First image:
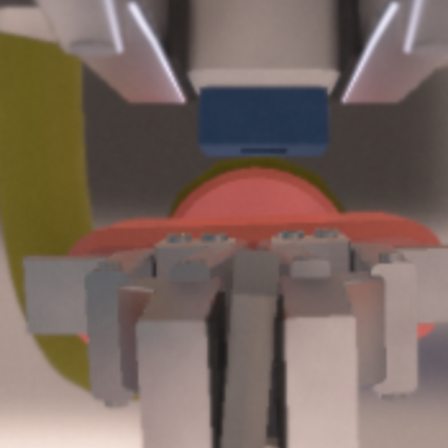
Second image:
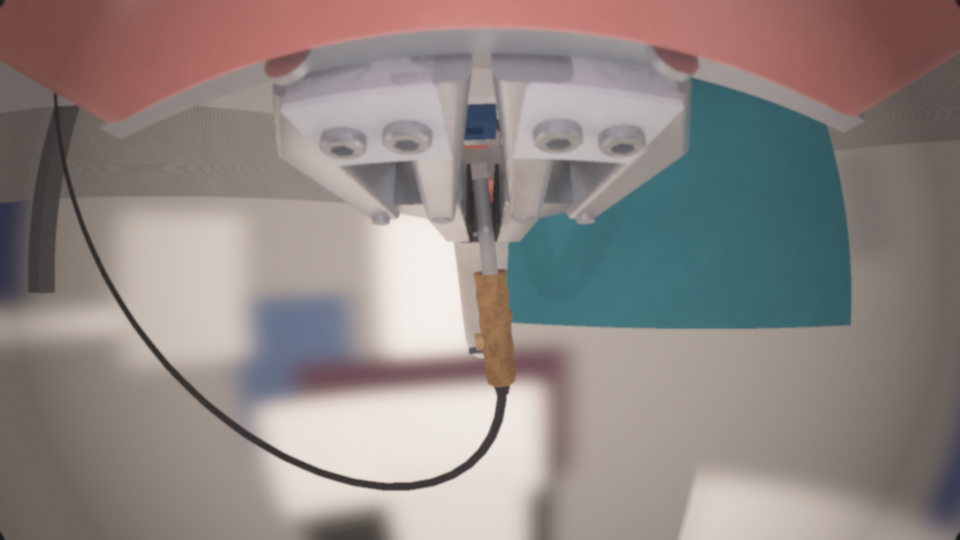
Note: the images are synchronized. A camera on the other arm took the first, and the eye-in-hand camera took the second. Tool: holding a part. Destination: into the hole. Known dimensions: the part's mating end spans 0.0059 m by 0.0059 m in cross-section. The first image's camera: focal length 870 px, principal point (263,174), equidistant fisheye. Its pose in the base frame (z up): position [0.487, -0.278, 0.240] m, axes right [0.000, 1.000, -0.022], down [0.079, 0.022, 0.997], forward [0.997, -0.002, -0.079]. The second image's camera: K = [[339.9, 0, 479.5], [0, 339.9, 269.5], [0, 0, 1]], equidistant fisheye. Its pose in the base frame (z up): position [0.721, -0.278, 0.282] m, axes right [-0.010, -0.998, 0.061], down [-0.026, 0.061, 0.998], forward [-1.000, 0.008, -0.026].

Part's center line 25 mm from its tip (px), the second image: (485,233)
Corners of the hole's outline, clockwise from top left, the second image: (465,128), (482,127), (482,134), (466,135)
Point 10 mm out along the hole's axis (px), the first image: (263,225)
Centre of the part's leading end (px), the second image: (477,164)
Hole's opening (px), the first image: (263,150)
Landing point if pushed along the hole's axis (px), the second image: (476,130)
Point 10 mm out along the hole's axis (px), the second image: (475,155)
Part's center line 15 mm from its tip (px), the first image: (249,365)

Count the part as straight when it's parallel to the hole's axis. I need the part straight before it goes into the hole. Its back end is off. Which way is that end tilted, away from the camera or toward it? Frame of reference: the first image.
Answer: Toward the camera.

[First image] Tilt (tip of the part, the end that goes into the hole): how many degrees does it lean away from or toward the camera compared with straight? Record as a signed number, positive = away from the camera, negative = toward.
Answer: 9°
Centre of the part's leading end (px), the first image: (257,253)

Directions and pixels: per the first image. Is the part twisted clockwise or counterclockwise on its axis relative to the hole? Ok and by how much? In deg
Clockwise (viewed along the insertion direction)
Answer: 0°
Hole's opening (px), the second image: (474,131)
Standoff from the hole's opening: 14 mm
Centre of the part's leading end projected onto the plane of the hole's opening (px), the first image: (258,151)
